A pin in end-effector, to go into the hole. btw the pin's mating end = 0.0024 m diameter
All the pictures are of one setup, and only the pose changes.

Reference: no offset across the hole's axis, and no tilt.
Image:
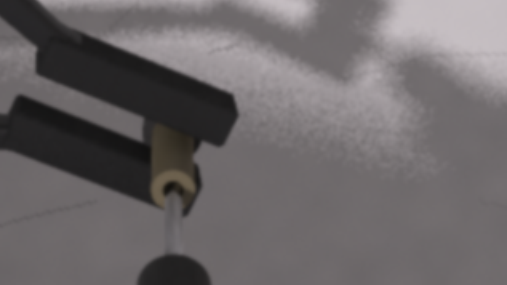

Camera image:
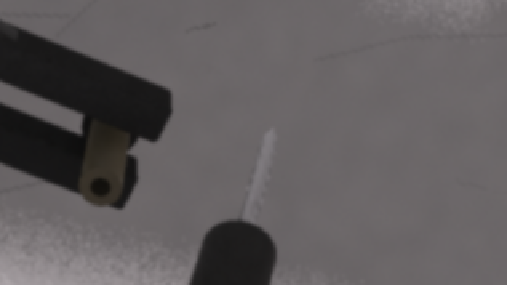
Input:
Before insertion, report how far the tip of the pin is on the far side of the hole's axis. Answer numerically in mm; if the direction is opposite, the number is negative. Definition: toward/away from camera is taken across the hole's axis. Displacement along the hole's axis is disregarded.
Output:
-14.1
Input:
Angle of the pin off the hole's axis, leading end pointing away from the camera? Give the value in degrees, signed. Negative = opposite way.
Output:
-8

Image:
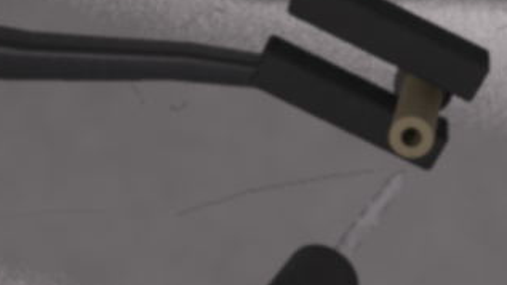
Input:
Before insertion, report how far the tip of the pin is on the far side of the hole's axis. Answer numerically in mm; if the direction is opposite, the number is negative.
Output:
1.5
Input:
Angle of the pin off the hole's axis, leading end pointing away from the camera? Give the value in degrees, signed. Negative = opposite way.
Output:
-8

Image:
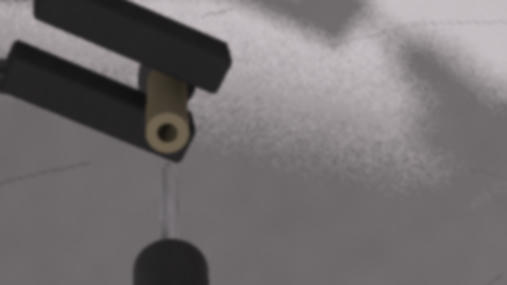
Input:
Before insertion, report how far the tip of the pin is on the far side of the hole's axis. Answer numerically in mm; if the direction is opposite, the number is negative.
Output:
1.1
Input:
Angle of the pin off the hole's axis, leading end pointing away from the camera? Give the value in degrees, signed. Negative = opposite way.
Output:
-4

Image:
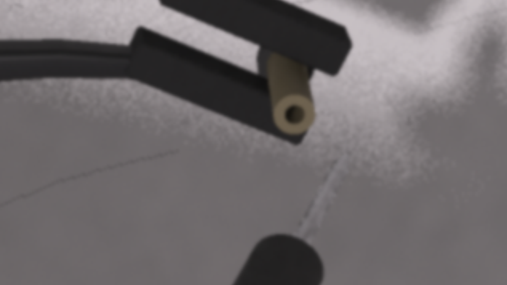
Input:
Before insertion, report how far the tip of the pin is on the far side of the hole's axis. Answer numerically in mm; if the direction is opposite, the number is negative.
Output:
-0.3
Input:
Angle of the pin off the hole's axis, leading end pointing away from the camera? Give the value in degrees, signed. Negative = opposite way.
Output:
-2

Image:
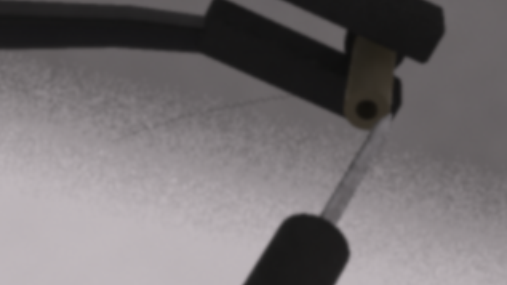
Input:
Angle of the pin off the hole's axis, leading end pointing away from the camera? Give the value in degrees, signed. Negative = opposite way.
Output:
-9

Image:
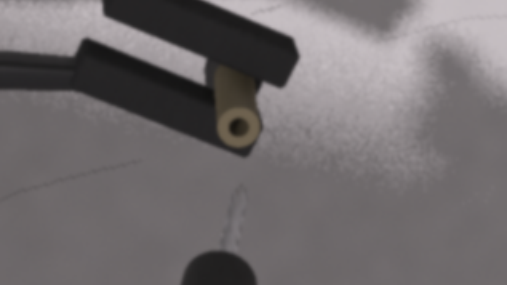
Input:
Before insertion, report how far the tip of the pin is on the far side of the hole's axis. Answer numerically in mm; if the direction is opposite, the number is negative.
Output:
4.1
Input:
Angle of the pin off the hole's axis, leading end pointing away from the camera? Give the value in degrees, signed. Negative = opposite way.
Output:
0

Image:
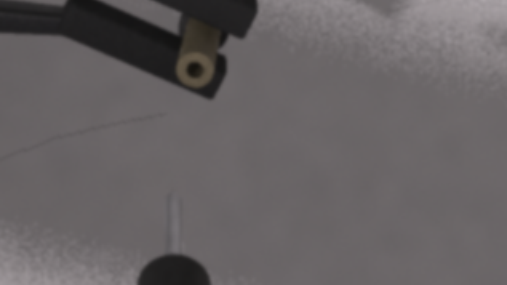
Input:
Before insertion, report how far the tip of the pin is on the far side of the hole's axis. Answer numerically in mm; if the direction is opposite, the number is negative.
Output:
-0.9
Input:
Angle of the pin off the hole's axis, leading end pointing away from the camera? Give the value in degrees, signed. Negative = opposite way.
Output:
1
